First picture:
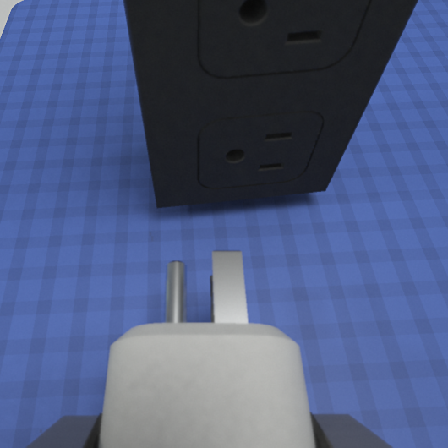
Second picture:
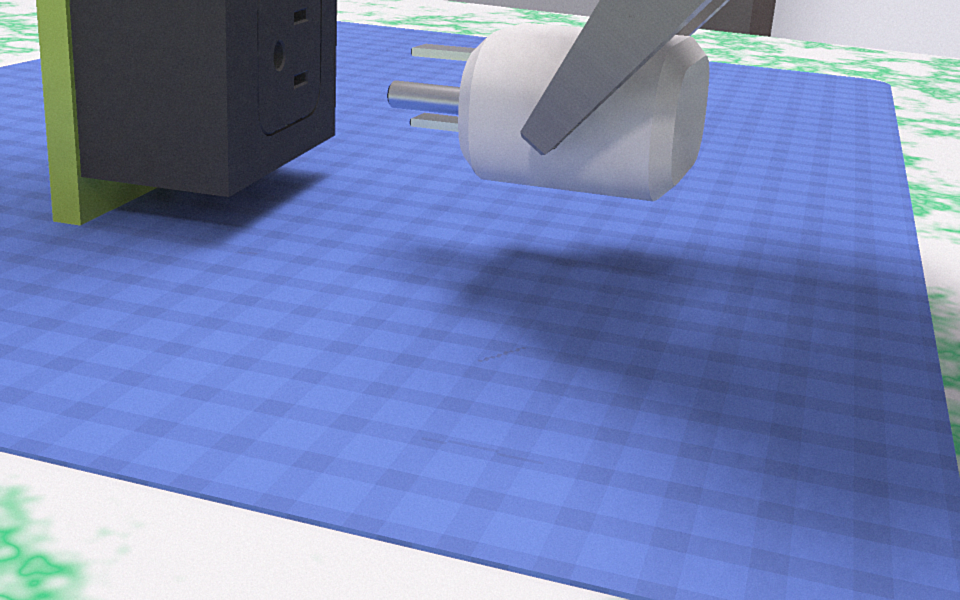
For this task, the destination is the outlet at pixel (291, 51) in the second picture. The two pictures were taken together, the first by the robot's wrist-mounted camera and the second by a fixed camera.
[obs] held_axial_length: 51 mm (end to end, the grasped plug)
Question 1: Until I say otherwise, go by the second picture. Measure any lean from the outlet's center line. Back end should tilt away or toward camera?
away
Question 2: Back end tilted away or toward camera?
toward
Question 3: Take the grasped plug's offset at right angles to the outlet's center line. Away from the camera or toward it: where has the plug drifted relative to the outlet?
Toward it
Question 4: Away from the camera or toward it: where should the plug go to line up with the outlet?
Away from it
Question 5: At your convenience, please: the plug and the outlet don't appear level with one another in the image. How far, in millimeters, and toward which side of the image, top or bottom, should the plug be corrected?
Toward the top, 5 mm
